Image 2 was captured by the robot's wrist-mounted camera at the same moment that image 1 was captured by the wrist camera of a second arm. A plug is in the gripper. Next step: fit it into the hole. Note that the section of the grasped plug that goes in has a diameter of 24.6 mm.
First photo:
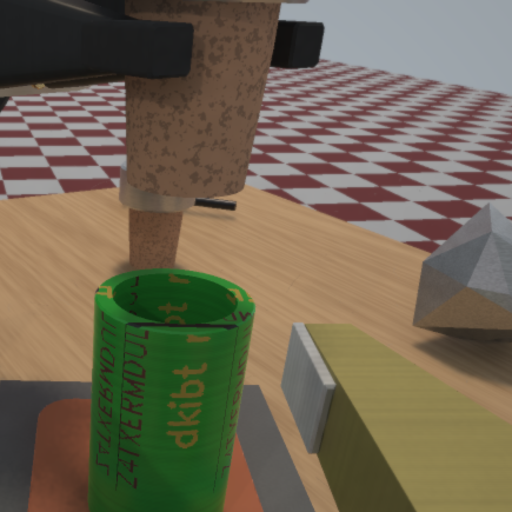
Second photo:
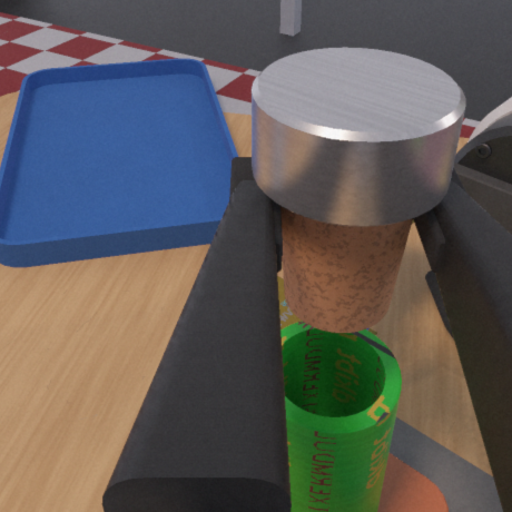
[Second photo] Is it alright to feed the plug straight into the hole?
Yes. It's lined up and straight, so push it straight in.
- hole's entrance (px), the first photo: (174, 296)
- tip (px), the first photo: (185, 182)
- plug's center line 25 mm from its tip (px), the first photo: (199, 30)
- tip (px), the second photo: (336, 293)
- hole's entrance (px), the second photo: (329, 369)
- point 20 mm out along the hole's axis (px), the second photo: (335, 303)
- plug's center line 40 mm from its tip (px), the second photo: (353, 118)
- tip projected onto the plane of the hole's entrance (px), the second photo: (329, 369)
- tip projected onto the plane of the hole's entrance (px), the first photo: (174, 296)
